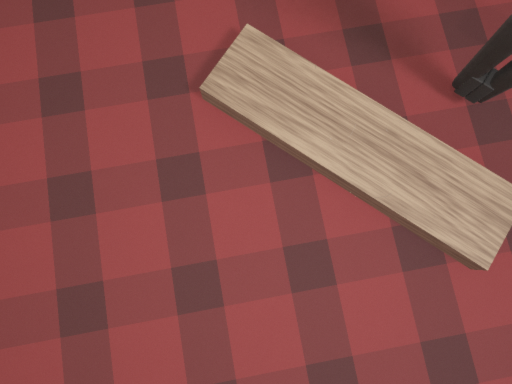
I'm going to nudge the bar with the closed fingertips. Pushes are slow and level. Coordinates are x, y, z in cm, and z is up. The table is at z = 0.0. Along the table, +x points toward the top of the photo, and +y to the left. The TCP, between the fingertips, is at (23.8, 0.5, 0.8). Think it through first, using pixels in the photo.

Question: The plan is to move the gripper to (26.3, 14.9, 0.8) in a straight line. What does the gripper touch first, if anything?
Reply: Path of the gripper's tip: (468, 90) to (197, 44)
Height above the table: 0.8 cm to 0.8 cm
After 7.8 cm, a finger hits the bar at (318, 67).
Answer: The bar
